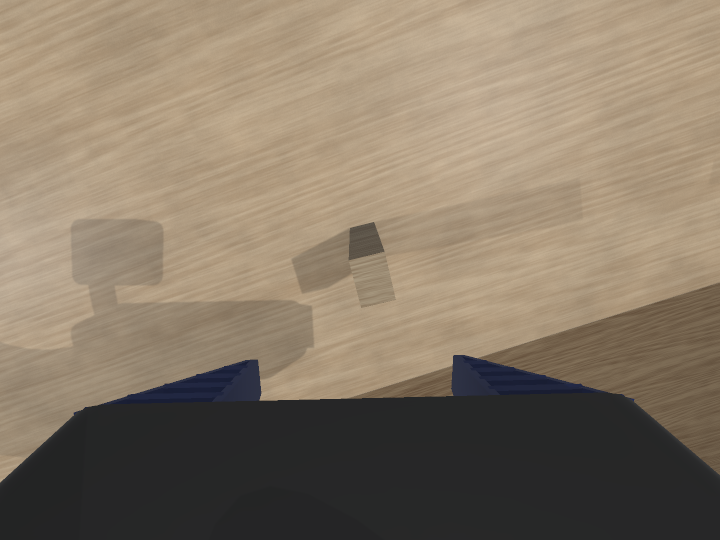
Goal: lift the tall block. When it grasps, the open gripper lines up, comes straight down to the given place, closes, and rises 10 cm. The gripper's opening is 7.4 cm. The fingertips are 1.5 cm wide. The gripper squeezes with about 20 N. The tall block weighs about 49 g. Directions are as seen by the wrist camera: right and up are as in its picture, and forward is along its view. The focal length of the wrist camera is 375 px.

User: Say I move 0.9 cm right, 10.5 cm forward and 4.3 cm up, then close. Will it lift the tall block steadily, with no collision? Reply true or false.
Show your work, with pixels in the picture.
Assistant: Open fingertips: (315, 266) and (426, 264)
Their height above the table: 9.3 cm
Way in: clear.
The fingers overlap it by 2.1 cm from their tips.
Width at the pads: 2.7 cm
Once gripped, the pads press on it head-on.
Weight: about 49 g
Center of mass: (368, 257), 0.3 cm horizontally from the middle of where it's gripped
The pads can hold that.
Answer: true

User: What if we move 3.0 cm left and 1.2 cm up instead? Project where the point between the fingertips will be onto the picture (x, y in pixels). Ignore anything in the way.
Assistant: (278, 344)

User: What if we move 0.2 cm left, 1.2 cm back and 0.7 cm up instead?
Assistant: (350, 365)

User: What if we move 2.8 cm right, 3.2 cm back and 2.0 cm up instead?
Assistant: (447, 337)

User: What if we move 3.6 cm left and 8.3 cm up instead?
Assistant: (263, 157)
